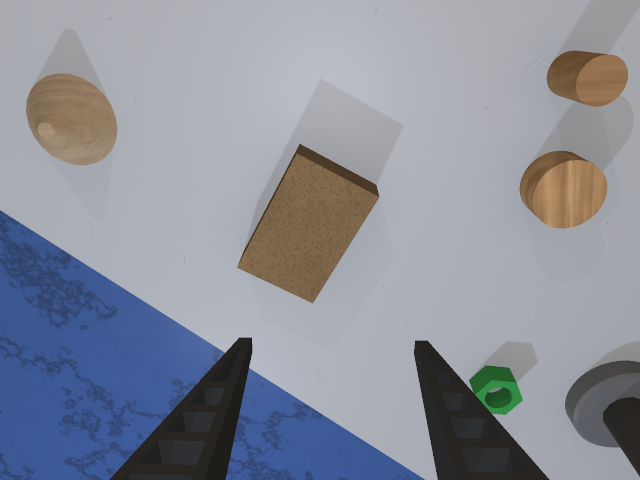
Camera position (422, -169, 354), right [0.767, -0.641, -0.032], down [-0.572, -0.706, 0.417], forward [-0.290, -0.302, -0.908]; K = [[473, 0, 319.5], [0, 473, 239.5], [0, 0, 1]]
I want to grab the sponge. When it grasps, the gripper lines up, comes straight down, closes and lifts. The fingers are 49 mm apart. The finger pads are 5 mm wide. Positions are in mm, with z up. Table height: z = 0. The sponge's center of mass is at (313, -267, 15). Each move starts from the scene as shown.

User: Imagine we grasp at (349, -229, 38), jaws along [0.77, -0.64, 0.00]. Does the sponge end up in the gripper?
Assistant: No

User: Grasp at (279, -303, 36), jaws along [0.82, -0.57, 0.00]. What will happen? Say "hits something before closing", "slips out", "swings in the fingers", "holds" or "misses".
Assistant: misses
